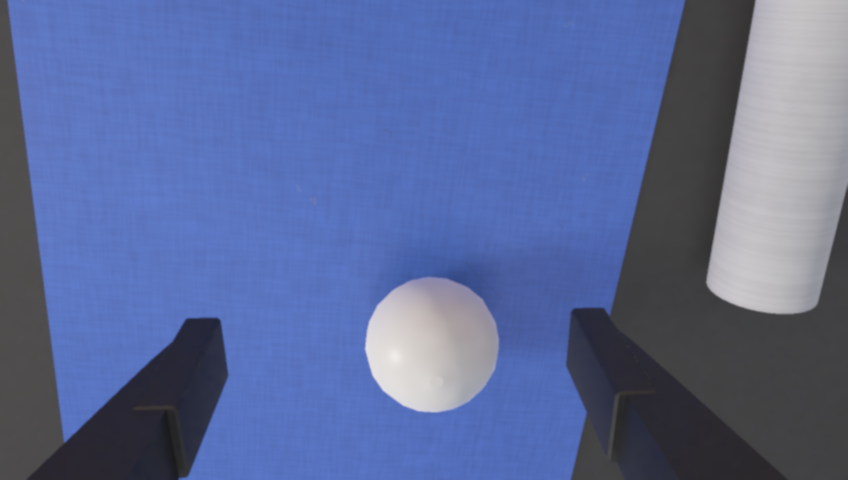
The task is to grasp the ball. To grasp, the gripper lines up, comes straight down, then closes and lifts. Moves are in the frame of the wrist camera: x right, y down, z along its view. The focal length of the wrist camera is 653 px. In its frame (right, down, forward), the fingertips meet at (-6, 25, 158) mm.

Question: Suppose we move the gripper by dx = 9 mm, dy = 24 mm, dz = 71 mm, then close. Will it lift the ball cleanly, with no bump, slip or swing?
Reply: No.

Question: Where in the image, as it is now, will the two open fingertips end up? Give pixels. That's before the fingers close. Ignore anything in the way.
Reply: (313, 383) and (549, 376)

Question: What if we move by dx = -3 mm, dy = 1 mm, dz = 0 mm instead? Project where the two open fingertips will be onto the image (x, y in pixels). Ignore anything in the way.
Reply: (211, 353) and (554, 344)

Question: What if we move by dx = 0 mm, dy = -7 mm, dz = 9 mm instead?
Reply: (236, 315) and (559, 307)

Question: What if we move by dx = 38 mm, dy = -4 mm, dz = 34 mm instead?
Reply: (390, 316) and (670, 309)

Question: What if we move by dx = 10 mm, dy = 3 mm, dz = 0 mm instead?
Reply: (267, 359) and (609, 349)

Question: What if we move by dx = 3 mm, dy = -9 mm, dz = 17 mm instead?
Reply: (256, 302) and (566, 294)

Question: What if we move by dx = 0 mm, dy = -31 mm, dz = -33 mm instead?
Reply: (172, 213) and (604, 205)

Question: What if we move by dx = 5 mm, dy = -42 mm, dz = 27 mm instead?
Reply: (273, 181) and (564, 176)

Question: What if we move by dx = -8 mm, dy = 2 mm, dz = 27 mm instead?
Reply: (225, 338) and (517, 330)
